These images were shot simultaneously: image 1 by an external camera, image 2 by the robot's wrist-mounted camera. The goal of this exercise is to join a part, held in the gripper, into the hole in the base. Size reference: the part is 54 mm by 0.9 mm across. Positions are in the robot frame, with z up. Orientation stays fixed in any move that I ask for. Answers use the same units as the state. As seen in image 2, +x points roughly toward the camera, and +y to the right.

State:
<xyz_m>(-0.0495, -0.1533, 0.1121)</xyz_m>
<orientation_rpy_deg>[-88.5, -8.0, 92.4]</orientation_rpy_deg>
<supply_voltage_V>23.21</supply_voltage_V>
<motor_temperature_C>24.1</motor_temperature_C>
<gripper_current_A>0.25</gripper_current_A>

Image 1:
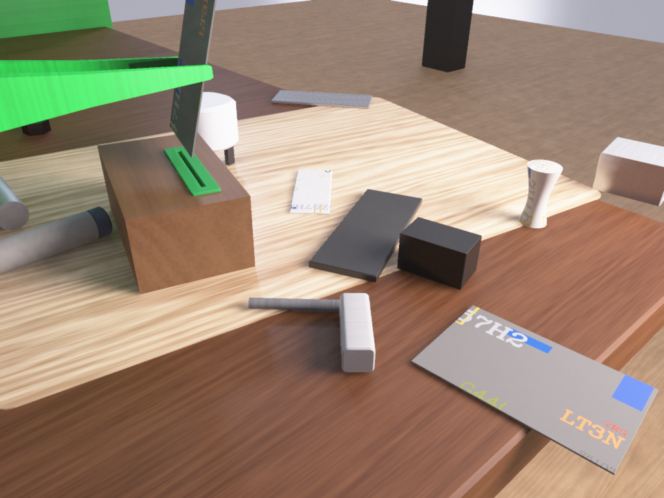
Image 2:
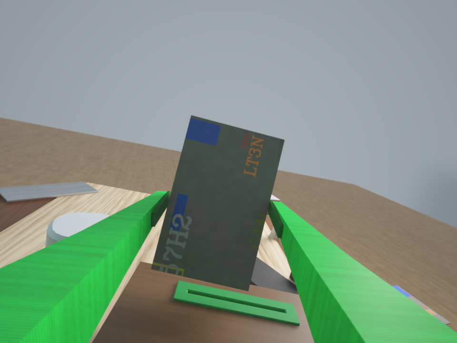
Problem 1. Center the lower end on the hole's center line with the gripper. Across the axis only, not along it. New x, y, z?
(-0.0495, -0.1309, 0.1121)

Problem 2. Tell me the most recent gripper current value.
0.25 A

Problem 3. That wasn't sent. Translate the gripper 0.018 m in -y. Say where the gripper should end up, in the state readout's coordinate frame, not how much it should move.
(-0.0495, -0.1713, 0.1121)
